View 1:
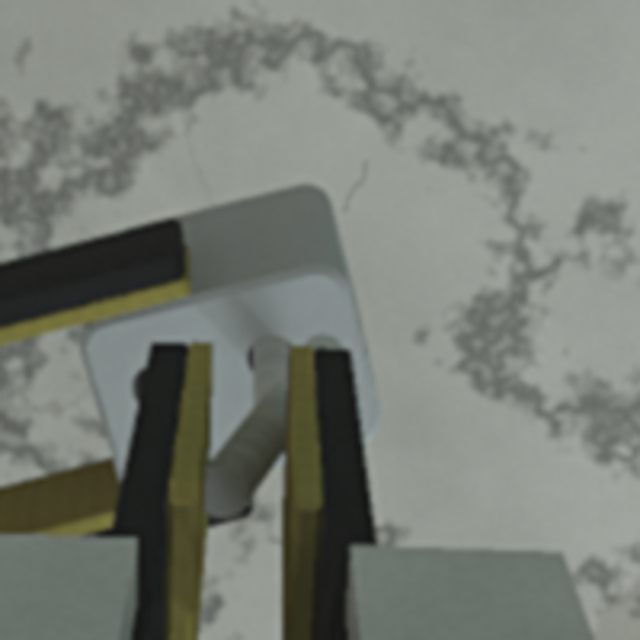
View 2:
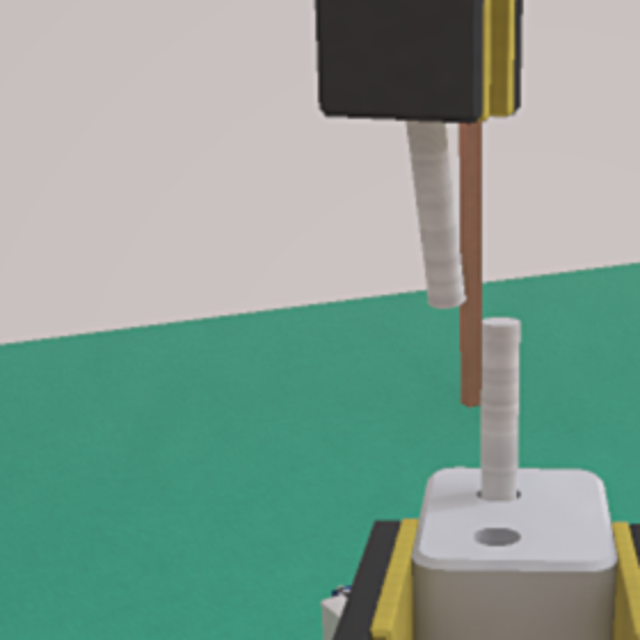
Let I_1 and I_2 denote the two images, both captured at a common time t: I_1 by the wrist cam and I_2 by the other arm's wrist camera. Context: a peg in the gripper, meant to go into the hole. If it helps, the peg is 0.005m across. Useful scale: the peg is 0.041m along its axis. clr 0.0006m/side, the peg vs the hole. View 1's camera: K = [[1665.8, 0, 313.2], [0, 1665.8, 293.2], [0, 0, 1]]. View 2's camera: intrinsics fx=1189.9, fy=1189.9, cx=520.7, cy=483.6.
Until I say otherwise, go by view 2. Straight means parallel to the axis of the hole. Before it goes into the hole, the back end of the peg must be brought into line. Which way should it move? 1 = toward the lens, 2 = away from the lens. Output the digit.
2

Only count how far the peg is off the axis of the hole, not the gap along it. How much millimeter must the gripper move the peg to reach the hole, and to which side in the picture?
6.7 mm to the right

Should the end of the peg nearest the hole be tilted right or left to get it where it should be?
left

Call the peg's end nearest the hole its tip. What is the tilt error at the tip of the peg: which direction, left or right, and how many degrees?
Right, 6°

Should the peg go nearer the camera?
Yes

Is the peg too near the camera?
No

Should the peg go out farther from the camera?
No
